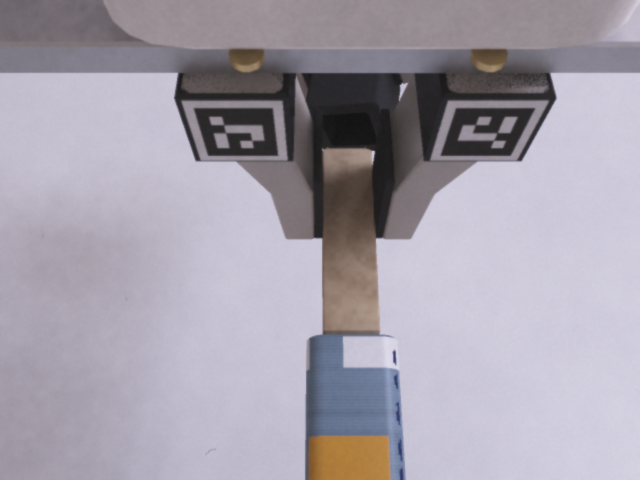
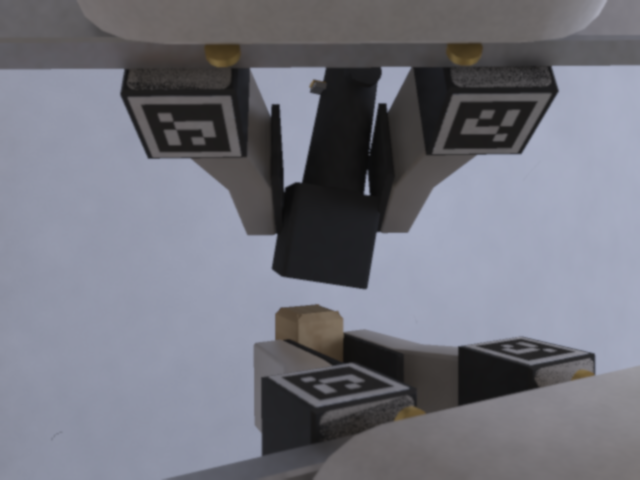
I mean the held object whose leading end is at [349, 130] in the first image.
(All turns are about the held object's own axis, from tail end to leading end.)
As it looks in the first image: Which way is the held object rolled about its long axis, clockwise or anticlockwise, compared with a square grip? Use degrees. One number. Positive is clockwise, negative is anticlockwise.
+9

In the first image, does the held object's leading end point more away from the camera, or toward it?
toward

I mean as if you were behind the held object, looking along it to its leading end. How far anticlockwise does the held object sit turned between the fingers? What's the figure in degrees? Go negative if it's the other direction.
+9

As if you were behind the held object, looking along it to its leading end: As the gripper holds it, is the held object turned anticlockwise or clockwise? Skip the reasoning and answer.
anticlockwise
